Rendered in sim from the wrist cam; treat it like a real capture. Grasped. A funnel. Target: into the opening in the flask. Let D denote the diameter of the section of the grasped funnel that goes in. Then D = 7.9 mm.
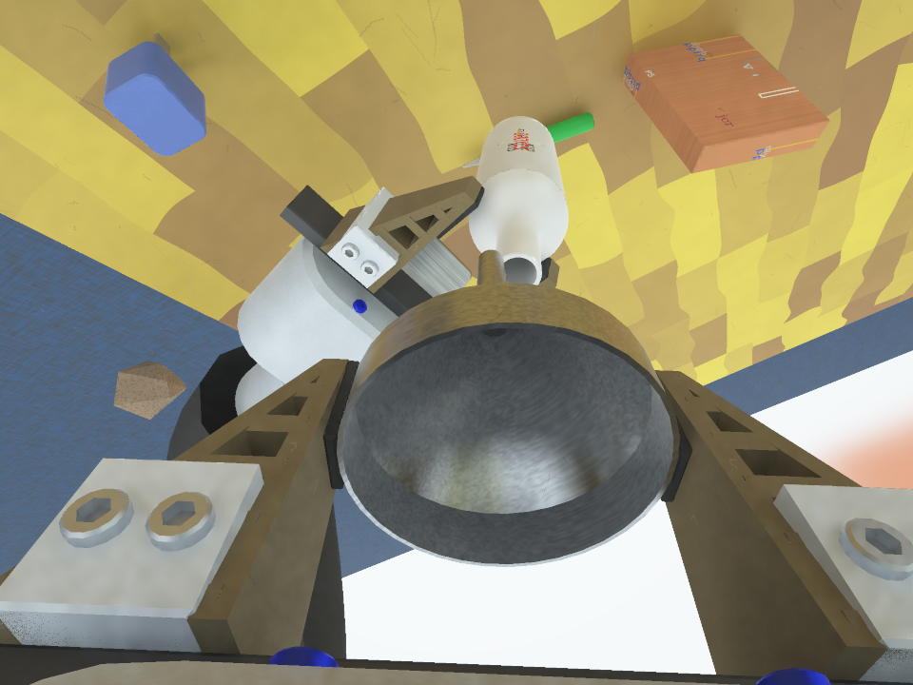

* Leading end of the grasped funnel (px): (490, 261)
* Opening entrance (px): (517, 274)
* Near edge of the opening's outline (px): (518, 257)
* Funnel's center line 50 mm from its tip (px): (499, 386)
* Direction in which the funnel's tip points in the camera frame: [0.03, -0.55, 0.83]
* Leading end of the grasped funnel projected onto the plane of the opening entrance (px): (491, 251)
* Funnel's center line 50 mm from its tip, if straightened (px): (477, 393)
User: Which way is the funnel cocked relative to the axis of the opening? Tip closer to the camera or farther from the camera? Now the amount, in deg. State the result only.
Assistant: Farther, 2 degrees
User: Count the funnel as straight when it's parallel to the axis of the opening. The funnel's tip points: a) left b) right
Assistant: a
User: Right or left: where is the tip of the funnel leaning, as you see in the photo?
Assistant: left
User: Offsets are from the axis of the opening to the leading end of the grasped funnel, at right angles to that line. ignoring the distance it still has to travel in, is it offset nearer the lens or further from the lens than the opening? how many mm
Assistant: nearer the lens, 6 mm
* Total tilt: 5 degrees
